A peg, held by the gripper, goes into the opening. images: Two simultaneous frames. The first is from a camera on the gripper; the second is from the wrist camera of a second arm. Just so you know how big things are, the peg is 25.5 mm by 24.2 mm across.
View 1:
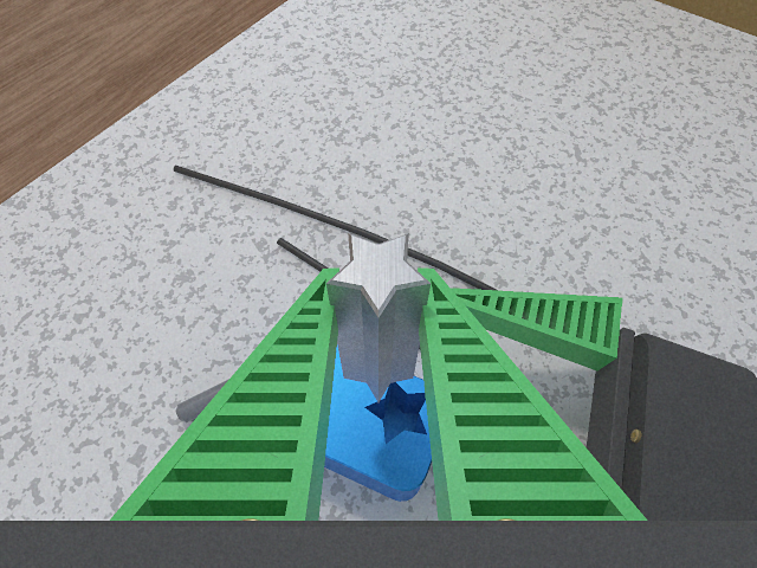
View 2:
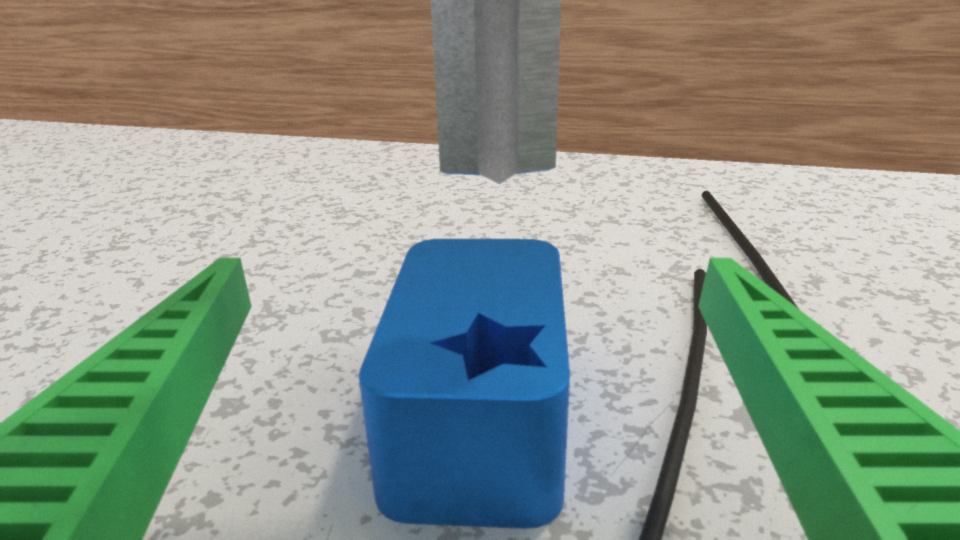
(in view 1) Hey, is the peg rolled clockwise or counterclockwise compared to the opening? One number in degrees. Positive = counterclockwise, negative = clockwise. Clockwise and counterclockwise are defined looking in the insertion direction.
24
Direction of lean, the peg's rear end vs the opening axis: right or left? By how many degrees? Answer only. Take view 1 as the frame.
0°
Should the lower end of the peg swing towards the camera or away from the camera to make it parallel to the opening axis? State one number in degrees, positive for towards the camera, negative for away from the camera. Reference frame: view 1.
0
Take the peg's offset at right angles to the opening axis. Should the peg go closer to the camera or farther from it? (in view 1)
Closer
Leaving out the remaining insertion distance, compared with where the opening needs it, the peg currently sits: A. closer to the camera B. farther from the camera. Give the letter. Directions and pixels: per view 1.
B
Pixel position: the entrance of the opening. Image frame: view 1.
[399, 410]
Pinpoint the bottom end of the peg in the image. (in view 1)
[378, 368]
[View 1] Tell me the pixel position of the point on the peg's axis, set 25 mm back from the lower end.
[378, 342]
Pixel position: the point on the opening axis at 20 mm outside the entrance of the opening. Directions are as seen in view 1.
[401, 397]
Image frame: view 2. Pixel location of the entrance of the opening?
[493, 344]
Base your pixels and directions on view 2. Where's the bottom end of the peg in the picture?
[497, 167]
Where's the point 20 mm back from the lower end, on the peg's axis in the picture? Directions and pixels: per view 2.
[495, 76]
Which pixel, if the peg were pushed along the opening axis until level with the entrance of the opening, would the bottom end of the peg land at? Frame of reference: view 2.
[498, 321]
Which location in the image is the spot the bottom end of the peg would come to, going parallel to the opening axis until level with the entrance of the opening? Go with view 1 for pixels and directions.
[378, 399]
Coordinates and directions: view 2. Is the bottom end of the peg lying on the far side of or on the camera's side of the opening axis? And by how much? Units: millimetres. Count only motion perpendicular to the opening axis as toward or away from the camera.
10.4 mm to the far side
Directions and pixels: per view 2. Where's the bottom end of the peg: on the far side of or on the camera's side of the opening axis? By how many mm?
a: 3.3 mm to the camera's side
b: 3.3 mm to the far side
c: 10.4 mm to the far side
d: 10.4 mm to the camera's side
c
